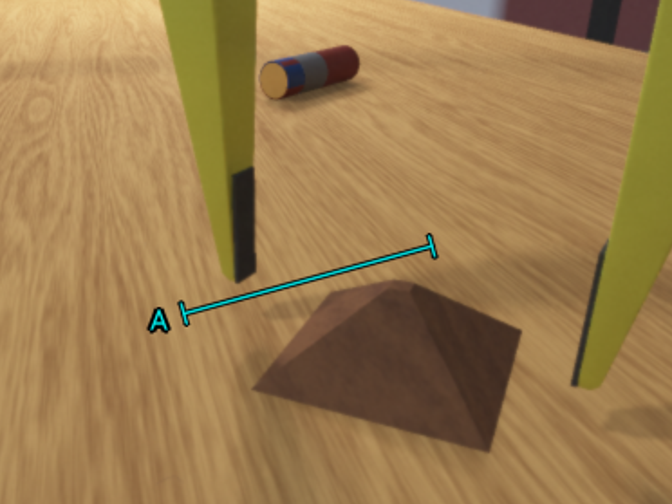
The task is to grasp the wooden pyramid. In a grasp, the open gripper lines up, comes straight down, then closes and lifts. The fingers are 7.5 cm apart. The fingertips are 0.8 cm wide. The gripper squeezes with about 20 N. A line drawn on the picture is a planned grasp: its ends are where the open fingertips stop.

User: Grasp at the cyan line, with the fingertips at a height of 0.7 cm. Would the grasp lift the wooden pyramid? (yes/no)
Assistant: no
